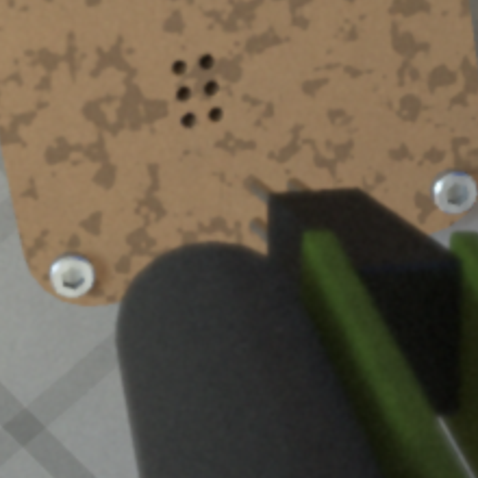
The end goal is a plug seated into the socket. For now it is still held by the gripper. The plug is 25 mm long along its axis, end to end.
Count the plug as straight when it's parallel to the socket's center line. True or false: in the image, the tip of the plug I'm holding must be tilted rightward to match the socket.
True
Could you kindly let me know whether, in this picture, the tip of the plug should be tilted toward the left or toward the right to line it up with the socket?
The tip should be tilted toward the right.
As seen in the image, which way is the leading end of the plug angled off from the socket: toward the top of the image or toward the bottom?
bottom
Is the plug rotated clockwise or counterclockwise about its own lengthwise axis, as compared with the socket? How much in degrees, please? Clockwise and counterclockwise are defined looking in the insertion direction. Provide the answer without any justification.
11.2° clockwise
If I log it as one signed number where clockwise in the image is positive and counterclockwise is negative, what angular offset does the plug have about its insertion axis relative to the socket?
11.2°
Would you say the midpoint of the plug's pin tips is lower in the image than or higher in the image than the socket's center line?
Higher
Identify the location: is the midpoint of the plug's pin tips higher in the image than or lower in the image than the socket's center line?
Higher
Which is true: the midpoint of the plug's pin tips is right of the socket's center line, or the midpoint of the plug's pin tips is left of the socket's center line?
Left
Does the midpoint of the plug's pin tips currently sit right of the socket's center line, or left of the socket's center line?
Left
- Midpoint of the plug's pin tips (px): [275, 223]
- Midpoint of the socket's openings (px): [198, 91]
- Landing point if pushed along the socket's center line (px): [177, 84]
